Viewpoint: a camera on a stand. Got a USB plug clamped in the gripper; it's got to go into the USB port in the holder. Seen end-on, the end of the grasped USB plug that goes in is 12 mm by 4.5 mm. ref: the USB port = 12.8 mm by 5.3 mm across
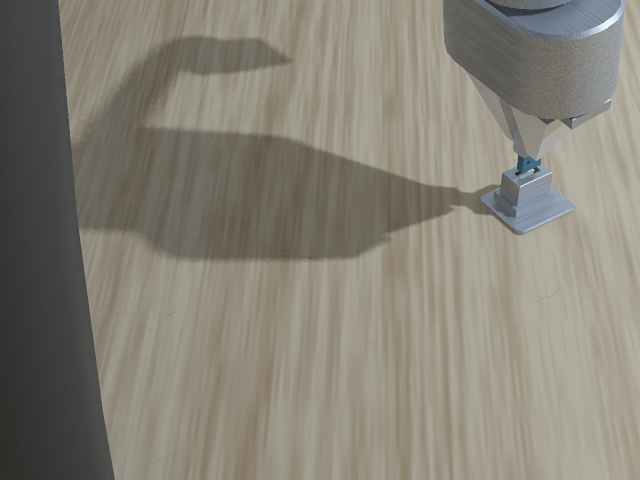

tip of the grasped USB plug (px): (528, 167)
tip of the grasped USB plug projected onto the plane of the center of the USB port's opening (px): (527, 173)
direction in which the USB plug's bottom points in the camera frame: [0.03, 0.74, 0.67]
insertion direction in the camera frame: [0.01, 0.74, 0.67]

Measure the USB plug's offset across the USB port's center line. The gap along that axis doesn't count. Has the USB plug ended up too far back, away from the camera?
No

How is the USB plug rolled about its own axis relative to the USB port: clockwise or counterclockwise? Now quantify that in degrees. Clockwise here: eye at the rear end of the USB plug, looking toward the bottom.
0°
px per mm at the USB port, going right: 2.0
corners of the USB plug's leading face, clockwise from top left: (516, 169), (535, 160), (540, 165), (522, 173)
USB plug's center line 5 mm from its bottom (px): (529, 159)
